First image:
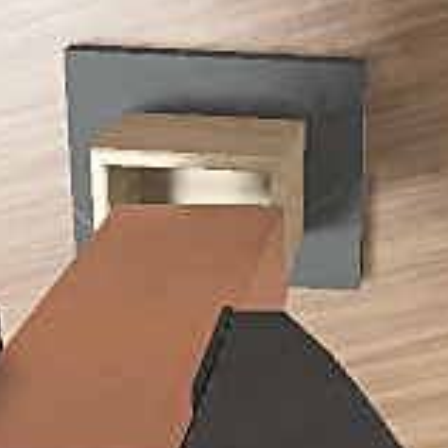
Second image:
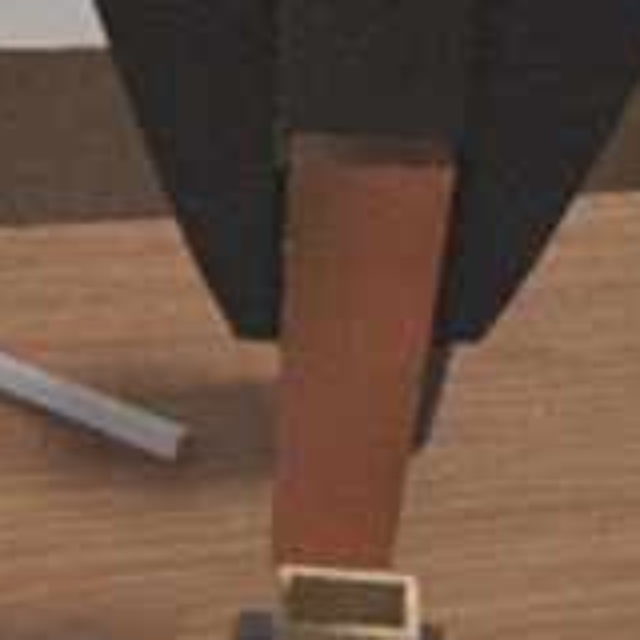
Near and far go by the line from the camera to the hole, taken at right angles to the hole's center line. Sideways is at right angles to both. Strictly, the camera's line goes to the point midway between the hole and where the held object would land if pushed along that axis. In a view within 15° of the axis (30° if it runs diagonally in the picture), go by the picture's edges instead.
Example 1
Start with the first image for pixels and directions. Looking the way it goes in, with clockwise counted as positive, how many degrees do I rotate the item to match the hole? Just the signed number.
+2

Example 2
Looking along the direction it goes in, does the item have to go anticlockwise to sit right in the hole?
No

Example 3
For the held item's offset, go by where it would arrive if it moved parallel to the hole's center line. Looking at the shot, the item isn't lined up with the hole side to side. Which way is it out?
Right
